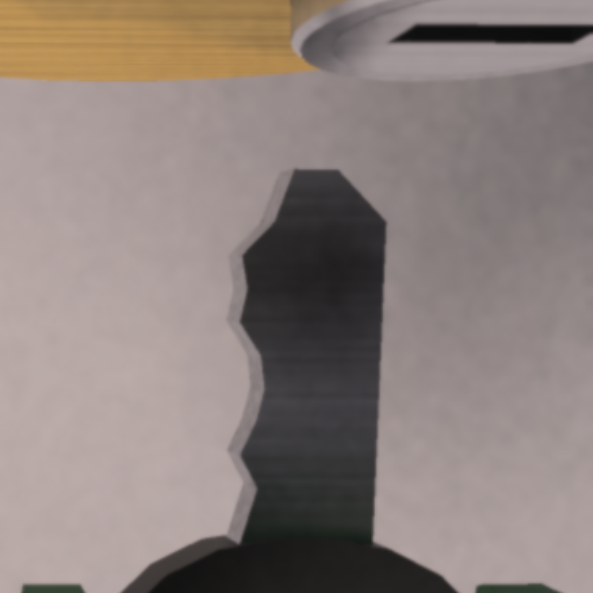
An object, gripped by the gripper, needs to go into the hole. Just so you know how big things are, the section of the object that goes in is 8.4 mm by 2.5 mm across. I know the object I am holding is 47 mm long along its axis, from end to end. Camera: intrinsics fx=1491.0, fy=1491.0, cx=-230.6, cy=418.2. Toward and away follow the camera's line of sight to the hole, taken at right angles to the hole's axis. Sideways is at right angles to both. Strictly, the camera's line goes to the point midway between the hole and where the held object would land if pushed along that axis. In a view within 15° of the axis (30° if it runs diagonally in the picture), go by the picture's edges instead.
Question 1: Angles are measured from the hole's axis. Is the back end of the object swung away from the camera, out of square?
Yes
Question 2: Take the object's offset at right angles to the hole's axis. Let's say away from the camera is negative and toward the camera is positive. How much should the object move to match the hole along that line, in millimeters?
+15.6 mm
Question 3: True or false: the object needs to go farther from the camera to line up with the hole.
False
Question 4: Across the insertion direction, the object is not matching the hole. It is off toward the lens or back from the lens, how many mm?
Back from the lens, 15.6 mm.
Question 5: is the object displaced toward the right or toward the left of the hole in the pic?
toward the left
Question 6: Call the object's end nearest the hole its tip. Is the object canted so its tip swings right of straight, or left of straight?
Right
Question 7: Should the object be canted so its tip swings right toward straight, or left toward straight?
Left
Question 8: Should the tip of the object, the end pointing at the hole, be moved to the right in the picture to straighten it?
No
